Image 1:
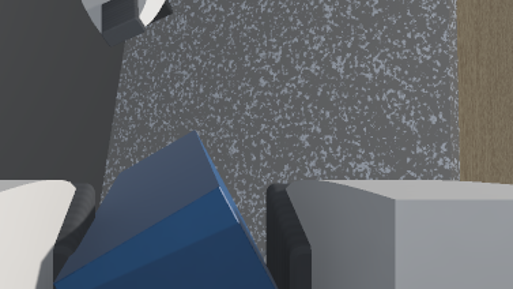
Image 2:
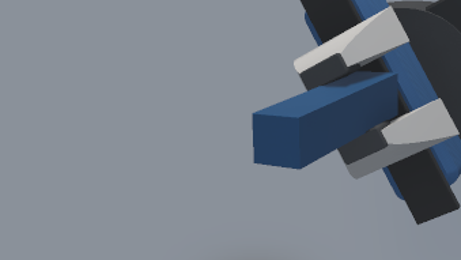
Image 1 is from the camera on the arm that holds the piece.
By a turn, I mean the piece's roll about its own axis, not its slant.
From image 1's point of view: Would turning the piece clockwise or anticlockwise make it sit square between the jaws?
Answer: clockwise

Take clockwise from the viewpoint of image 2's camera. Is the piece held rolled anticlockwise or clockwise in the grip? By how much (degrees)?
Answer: 29 degrees clockwise

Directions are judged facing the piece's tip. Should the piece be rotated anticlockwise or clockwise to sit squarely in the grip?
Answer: anticlockwise

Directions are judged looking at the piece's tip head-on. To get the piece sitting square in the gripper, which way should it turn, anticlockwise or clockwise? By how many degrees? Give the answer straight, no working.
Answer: 29 degrees anticlockwise
